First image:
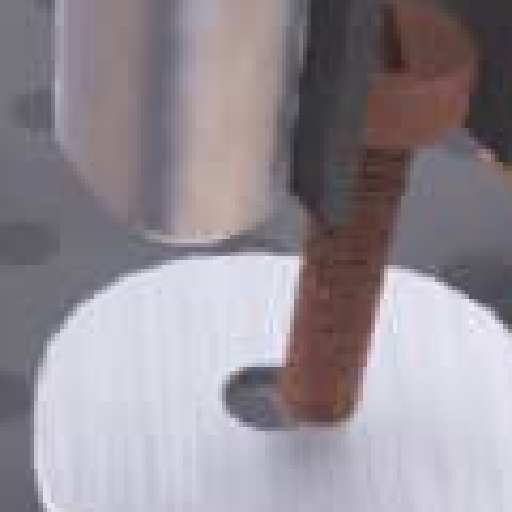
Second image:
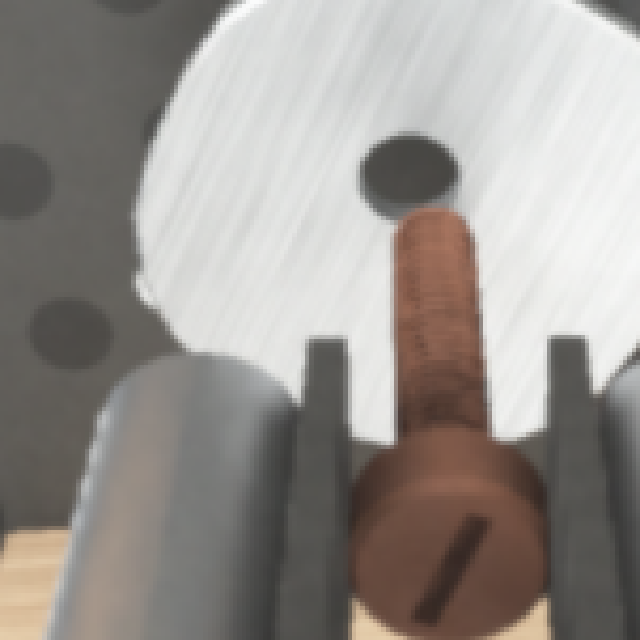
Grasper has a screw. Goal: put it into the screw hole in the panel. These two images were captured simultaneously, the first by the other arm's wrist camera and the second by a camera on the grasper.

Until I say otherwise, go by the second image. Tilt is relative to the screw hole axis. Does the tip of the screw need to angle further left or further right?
Further right
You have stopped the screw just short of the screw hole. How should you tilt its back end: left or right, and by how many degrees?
Left, 2°
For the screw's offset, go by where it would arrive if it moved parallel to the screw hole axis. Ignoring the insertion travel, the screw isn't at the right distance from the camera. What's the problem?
It's too far from the camera.
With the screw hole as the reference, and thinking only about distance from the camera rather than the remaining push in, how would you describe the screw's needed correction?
Closer to the camera
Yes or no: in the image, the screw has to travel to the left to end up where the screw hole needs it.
Yes
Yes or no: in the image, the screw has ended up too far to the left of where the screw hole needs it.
No
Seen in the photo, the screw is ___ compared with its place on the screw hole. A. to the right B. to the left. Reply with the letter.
A
